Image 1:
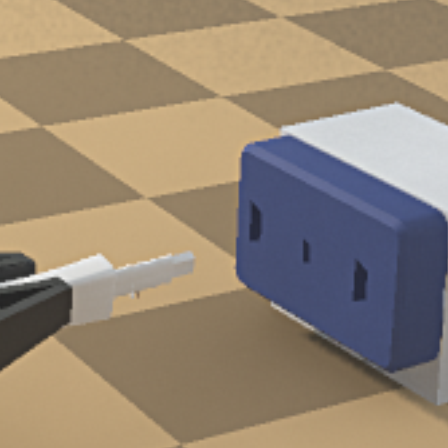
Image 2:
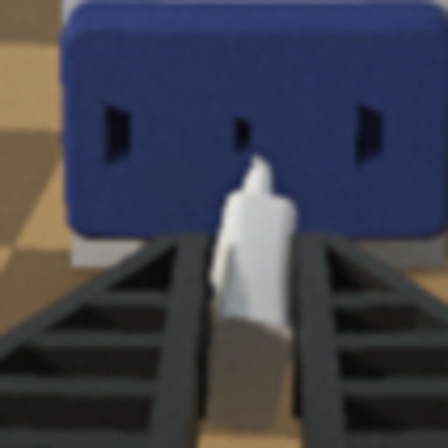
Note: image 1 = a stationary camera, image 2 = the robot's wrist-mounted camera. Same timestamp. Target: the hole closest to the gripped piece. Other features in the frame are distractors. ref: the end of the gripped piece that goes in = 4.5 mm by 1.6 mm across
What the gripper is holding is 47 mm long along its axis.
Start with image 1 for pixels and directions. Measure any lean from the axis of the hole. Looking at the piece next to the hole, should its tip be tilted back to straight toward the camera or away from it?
Its tip should be tilted back away from the camera.

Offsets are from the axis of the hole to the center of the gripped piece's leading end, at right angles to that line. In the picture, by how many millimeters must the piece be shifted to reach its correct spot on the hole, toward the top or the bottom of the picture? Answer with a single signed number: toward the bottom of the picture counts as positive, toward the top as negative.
+3.4 mm

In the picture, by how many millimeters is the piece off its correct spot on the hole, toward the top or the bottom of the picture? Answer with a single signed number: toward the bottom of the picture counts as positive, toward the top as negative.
-3.4 mm

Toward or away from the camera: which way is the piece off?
Toward the camera

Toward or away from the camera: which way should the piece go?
Away from the camera
